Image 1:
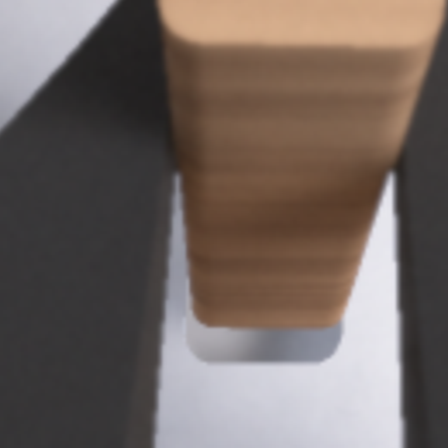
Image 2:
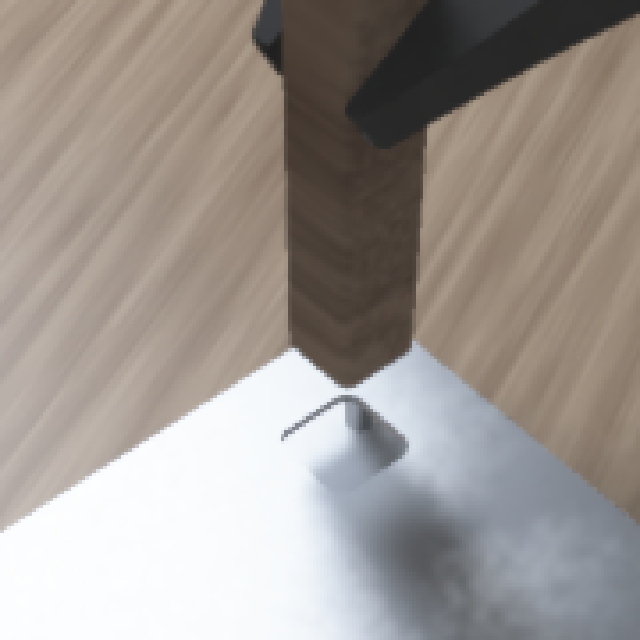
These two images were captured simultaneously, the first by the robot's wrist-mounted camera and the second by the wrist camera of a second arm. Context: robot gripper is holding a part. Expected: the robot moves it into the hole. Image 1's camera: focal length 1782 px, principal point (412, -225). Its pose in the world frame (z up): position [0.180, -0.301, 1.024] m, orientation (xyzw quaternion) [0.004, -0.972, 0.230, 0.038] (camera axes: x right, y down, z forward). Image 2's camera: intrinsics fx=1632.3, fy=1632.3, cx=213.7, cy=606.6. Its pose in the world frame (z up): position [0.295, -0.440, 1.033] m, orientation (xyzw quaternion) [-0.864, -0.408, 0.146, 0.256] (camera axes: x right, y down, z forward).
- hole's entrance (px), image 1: (265, 282)
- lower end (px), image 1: (270, 249)
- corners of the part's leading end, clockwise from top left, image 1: (197, 172), (347, 174), (346, 328), (190, 328)
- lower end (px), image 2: (350, 342)
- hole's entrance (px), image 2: (344, 442)
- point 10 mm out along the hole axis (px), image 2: (346, 397)
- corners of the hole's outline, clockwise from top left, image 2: (272, 438), (349, 388), (417, 446), (339, 499)
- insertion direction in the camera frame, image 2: [0.04, 0.56, 0.83]
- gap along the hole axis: 20 mm
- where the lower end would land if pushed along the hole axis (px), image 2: (347, 437)
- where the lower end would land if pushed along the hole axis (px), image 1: (269, 293)
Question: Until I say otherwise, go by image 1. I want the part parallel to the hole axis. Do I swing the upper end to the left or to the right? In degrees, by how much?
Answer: left, 1°
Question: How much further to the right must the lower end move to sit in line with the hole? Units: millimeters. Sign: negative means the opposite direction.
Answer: 0
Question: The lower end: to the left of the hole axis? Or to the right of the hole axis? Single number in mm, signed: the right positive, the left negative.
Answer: 0
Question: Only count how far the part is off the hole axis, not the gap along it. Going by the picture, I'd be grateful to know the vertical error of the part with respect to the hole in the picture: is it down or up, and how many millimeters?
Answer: Down, 1 mm
